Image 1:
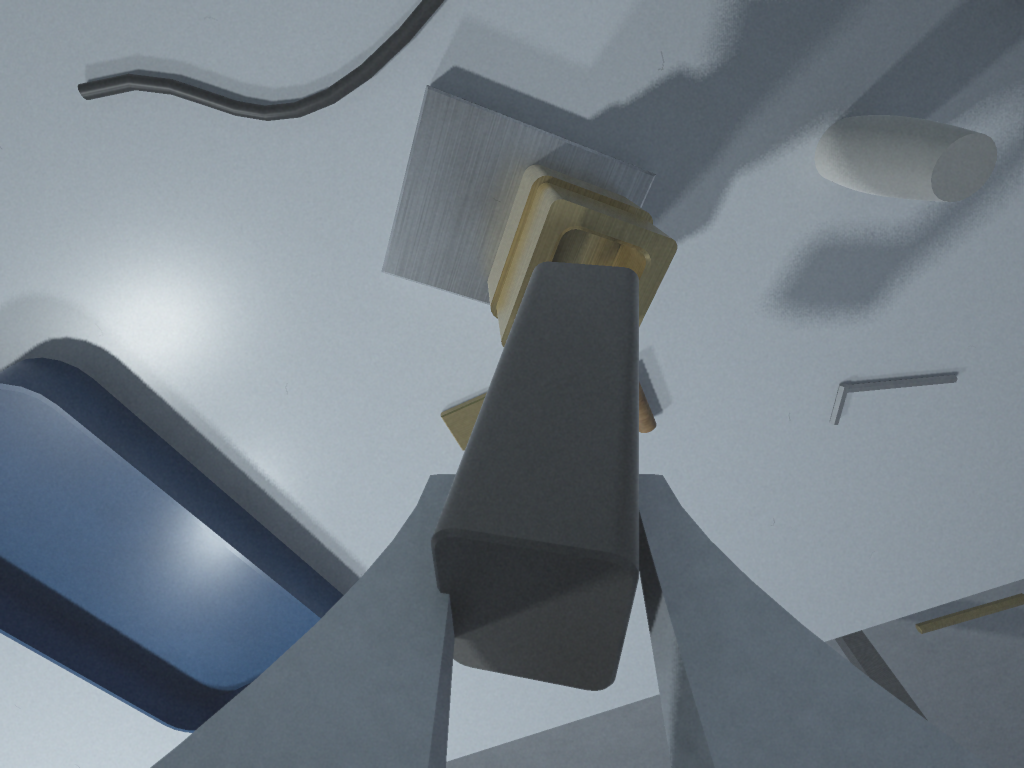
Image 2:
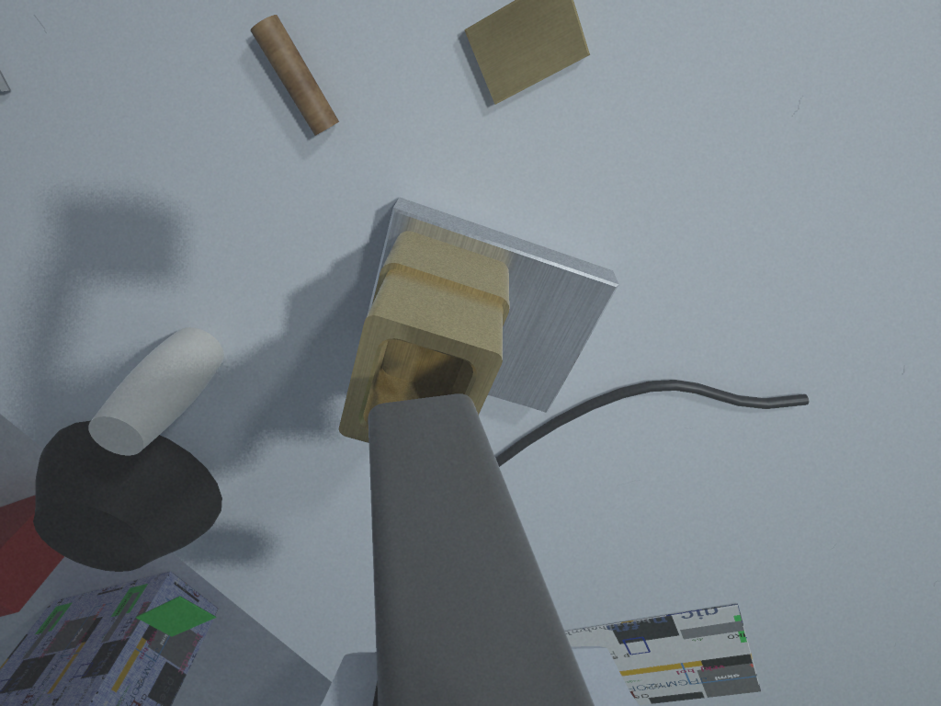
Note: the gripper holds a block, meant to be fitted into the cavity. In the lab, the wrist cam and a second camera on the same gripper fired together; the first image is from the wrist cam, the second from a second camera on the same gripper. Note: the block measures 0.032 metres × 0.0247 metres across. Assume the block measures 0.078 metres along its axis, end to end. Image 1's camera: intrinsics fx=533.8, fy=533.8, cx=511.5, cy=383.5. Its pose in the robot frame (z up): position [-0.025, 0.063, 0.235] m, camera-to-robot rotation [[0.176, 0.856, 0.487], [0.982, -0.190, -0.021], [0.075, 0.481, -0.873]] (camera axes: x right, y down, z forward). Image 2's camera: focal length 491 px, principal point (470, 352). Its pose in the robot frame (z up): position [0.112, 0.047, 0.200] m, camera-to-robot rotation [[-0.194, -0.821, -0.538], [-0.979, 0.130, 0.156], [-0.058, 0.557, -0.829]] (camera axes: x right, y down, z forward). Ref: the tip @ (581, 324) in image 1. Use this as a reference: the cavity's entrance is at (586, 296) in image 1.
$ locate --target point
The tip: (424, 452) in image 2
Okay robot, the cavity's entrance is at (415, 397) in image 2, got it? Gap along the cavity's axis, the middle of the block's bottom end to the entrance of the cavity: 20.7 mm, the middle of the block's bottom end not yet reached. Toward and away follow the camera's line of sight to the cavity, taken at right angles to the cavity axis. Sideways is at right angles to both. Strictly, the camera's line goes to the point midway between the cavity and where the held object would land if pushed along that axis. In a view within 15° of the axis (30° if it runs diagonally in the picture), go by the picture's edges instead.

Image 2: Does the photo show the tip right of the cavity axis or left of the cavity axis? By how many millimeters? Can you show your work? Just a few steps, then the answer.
Tip at (424, 452), cavity at (415, 397)
Gap along the axis ≈ 20.7 mm
Pushed straight in, it lands at (434, 399)
Its miss has a component of 19.3 px right
Scale that way ≈ 3.58 px/mm
Offset = 19.3 / 3.58 = 5.4 mm
Answer: right, 5.4 mm
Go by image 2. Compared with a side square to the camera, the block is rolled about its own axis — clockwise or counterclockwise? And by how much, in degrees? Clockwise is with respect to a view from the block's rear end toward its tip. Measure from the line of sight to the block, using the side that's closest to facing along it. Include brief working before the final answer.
Across its tip, its midline runs from (376, 459) to (471, 445)
Square to the camera, that would run from (377, 463) to (471, 442)
So it's rolled about 5° clockwise
Answer: clockwise, 5°
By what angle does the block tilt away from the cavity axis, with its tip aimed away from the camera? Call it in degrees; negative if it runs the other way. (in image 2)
11
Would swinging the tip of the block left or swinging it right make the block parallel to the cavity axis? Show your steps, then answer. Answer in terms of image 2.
Tip at (424, 452)
50 mm back along its center line: (463, 648)
If it were straight, that would be at (383, 678)
The difference has a component of 70.7 px right
At about 6.29 px/mm, that's 70.7 / 6.29 = 11.2 mm
Its rear end leans asin(11.2 / 50) = 13° that way, so its tip points left
Answer: right
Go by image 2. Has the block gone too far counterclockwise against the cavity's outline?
Yes
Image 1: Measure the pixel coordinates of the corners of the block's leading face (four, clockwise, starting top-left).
(535, 262), (638, 269), (621, 379), (533, 370)
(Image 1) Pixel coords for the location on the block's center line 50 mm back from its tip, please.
(556, 467)
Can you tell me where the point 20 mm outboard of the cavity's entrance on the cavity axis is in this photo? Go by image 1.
(602, 323)
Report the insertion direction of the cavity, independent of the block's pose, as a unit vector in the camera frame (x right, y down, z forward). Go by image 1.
[-0.07, -0.48, 0.87]
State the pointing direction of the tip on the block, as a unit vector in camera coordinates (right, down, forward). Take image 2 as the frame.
[-0.20, -0.43, 0.88]
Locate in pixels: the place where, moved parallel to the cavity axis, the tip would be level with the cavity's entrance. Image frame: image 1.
(567, 295)
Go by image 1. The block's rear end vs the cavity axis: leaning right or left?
left
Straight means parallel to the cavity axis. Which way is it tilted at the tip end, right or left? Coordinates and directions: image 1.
right
